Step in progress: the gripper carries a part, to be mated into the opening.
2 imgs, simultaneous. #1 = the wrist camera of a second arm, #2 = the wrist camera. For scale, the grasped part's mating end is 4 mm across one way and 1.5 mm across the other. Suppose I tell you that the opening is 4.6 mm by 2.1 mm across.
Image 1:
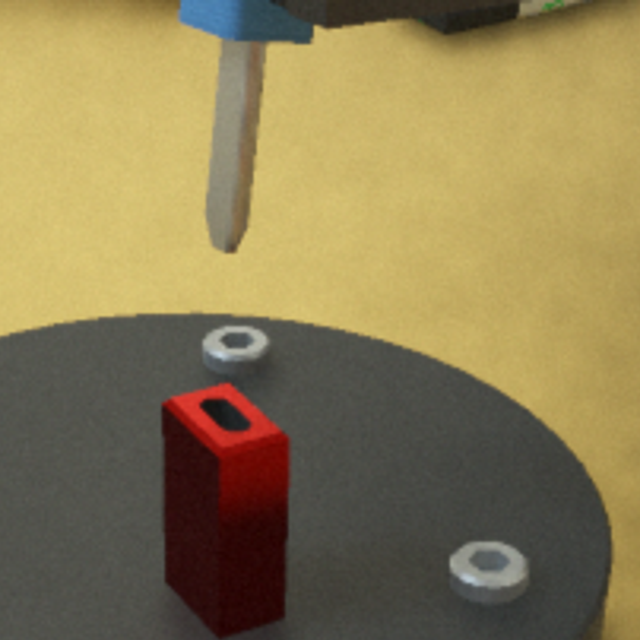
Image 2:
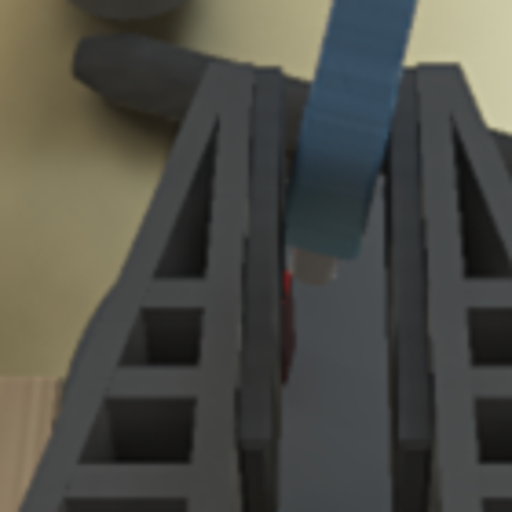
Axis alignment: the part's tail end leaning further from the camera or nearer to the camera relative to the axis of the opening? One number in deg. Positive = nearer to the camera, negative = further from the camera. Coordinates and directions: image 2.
13
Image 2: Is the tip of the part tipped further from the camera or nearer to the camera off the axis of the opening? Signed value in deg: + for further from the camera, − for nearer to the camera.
13
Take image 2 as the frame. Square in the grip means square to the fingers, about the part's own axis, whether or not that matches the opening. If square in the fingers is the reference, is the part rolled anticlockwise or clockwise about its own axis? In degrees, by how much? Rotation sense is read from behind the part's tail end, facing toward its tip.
clockwise, 12 degrees
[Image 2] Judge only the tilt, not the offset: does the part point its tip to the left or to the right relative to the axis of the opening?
left
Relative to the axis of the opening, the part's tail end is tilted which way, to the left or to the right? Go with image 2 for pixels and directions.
right
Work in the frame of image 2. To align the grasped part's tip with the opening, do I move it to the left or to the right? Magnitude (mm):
left, 6 mm
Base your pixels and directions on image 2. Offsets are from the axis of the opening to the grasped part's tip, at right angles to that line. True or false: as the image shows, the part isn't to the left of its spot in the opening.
True
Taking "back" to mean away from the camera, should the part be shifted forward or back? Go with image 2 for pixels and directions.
back
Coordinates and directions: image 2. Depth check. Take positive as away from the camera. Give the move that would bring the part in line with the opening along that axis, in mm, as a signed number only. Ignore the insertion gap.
+5
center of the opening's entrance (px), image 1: (225, 414)
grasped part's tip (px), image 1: (223, 249)
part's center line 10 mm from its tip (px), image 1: (240, 81)
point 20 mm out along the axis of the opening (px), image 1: (227, 94)
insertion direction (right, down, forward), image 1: [-0.03, 0.77, 0.64]
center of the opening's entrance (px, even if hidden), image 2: (248, 282)
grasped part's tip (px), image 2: (309, 279)
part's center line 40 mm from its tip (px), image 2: (362, 56)
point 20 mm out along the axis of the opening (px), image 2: (236, 149)
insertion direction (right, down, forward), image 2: [0.01, 0.63, 0.78]
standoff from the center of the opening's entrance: 7 mm
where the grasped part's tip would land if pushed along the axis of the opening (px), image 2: (311, 323)
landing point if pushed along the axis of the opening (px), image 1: (222, 354)
